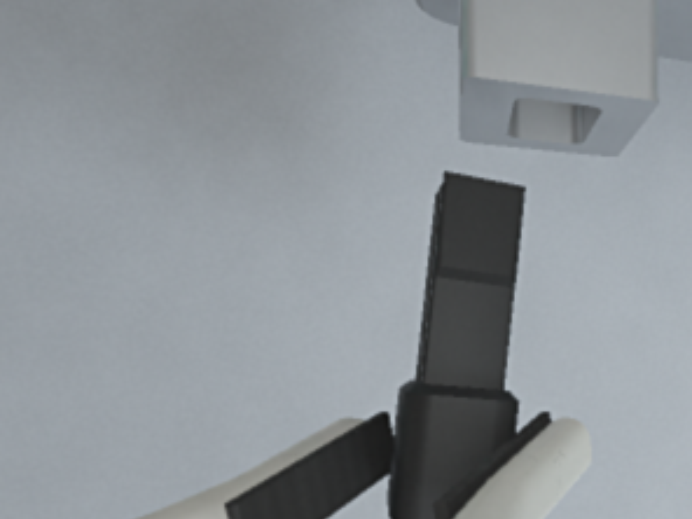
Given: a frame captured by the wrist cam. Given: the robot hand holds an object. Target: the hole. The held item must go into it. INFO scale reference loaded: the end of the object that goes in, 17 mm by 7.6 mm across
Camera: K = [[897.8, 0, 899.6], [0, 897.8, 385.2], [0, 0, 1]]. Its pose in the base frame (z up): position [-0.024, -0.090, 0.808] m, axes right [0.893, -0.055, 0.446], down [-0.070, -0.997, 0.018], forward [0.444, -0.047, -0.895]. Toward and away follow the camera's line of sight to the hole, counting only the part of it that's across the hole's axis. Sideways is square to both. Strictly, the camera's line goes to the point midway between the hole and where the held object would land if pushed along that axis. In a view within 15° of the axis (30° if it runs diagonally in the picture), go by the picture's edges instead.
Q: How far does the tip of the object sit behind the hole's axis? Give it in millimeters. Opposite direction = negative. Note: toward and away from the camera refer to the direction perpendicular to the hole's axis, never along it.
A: -3.0

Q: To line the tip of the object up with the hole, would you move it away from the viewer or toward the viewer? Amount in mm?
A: away, 3.0 mm

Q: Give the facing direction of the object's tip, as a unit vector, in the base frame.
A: [0.17, 0.99, 0.00]
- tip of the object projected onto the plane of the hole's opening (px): (477, 108)

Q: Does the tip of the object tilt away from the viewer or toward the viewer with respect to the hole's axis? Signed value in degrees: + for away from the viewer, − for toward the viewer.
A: 0

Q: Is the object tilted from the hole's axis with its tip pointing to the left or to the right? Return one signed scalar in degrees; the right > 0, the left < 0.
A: 6

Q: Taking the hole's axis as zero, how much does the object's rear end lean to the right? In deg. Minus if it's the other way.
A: -6
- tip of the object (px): (478, 191)
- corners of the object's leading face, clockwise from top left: (444, 170), (526, 186), (507, 208), (435, 195)
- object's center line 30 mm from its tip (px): (448, 467)
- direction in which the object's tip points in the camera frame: [0.09, -1.00, 0.03]

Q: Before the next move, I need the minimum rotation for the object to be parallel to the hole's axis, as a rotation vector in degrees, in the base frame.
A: [0, 0, 6]

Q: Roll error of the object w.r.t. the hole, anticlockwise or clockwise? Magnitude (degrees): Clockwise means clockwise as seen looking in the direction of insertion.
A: clockwise, 4°

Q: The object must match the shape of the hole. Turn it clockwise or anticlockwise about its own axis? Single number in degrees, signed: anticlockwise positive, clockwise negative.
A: 4

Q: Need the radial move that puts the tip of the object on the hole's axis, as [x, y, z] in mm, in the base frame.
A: [7.8, -0.5, -2.5]
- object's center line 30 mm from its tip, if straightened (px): (481, 467)

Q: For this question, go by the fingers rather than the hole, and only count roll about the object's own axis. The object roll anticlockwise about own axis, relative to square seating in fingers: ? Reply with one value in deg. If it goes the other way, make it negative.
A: -31
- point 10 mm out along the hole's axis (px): (552, 210)
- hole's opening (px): (552, 123)
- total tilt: 6°
